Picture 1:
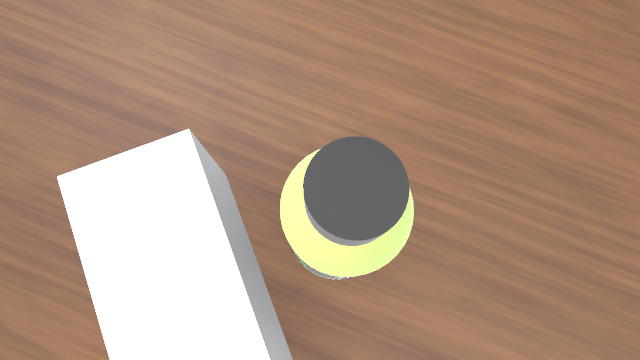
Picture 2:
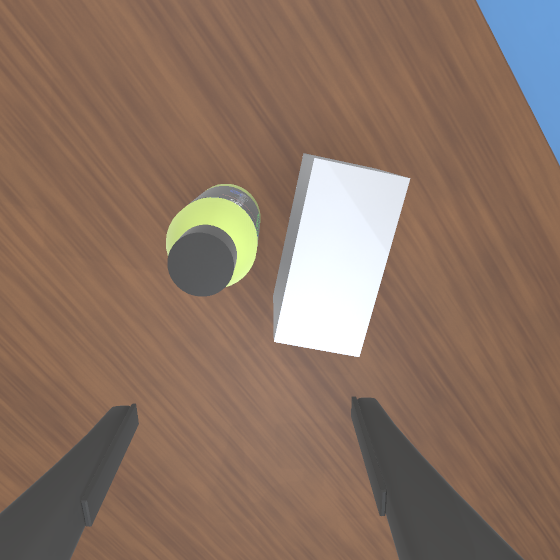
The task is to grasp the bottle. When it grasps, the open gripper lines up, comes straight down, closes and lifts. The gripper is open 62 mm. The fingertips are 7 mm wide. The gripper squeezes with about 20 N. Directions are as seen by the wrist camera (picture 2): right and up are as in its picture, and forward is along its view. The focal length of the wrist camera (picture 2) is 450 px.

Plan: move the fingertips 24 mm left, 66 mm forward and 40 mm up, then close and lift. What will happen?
It's held firmly, and lifts cleanly.

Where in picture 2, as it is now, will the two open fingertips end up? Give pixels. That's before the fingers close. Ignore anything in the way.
[130, 276] and [272, 271]
